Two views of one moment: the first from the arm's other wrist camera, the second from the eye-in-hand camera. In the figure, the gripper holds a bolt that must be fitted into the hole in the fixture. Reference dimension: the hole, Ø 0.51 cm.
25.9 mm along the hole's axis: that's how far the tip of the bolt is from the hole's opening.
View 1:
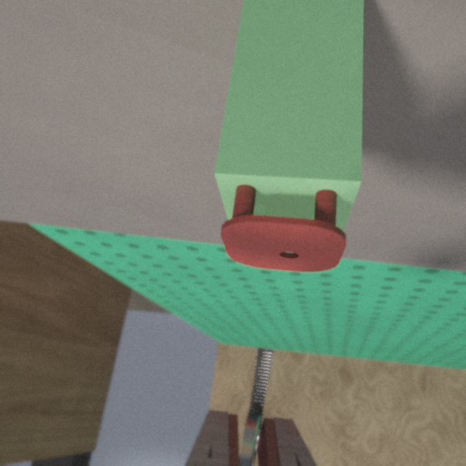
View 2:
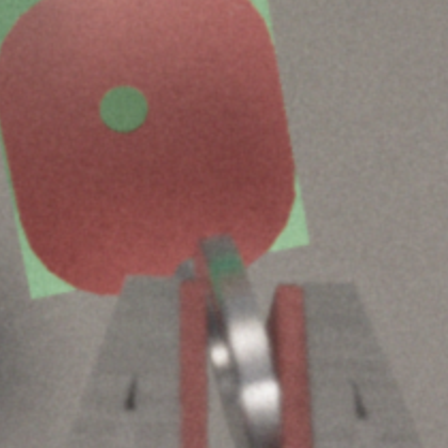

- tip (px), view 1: [265, 349]
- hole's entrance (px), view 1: [289, 255]
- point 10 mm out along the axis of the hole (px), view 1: [286, 292]
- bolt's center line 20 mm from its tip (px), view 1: [249, 452]
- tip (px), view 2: [194, 278]
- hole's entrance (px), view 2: [124, 110]
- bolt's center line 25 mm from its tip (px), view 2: [244, 365]
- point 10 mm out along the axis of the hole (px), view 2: [127, 125]
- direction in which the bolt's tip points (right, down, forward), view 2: [-0.12, -0.12, 0.99]
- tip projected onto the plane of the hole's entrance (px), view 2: [173, 211]
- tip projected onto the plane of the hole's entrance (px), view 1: [276, 237]

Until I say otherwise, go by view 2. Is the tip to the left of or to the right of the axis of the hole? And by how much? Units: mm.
right, 5.3 mm

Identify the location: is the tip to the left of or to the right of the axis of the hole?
right

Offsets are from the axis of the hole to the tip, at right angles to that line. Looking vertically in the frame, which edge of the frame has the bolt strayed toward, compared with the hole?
The bottom edge

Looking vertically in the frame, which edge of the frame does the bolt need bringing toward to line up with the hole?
The top edge

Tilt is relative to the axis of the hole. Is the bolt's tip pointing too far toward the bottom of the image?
Yes

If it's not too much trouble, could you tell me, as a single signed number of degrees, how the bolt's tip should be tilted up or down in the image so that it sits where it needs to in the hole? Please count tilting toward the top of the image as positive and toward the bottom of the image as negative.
+2°

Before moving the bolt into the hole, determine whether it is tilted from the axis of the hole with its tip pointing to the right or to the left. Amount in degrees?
left, 3°

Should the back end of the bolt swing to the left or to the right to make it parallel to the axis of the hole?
left
